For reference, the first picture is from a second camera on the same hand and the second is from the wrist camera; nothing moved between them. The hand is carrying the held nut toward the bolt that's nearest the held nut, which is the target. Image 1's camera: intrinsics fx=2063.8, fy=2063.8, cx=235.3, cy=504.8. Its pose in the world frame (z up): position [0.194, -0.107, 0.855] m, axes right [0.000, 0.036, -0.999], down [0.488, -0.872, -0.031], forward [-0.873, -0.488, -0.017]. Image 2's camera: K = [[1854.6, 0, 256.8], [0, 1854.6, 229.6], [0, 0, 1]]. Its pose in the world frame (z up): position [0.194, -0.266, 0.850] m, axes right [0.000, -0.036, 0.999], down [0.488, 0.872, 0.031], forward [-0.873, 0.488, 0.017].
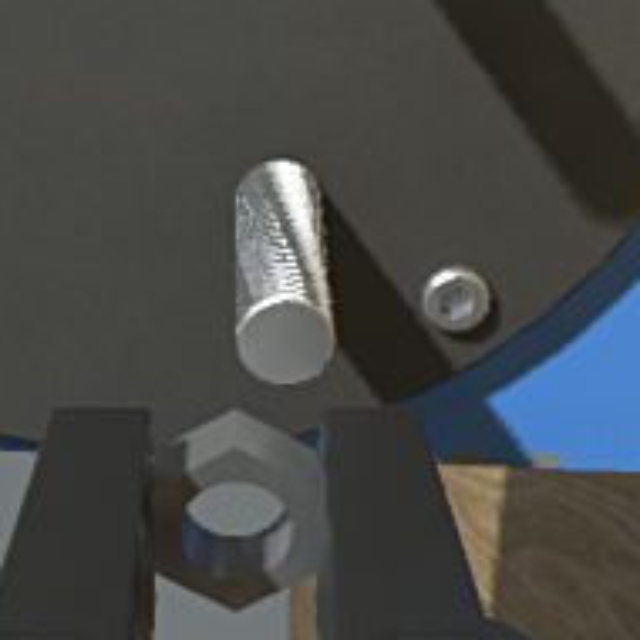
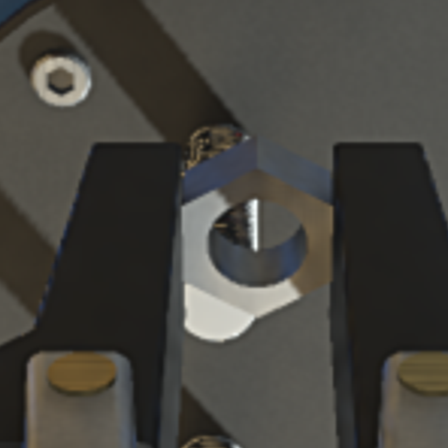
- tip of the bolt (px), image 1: (285, 343)
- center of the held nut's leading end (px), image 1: (235, 489)
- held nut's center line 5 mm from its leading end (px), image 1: (235, 520)
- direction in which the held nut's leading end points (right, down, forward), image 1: [0.00, -0.49, 0.87]
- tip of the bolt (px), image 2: (215, 306)
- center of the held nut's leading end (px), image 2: (257, 206)
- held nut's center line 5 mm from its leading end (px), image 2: (257, 234)
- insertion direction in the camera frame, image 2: [0.00, -0.49, 0.87]
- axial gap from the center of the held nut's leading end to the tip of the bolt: 2 mm
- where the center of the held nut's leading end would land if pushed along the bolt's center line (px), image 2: (257, 194)
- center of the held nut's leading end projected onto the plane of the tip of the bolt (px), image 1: (235, 476)
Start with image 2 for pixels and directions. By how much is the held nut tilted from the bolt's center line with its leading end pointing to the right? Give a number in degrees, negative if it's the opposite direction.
0.0
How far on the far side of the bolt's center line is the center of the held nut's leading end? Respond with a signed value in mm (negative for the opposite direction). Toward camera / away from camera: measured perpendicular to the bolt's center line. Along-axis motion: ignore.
-12
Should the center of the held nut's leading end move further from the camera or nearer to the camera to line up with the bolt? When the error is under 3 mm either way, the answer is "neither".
further
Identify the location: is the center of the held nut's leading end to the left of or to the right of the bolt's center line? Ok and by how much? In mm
4 mm right
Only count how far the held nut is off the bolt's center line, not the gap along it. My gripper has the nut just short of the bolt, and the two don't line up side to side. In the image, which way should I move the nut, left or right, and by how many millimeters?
Left, 4 mm
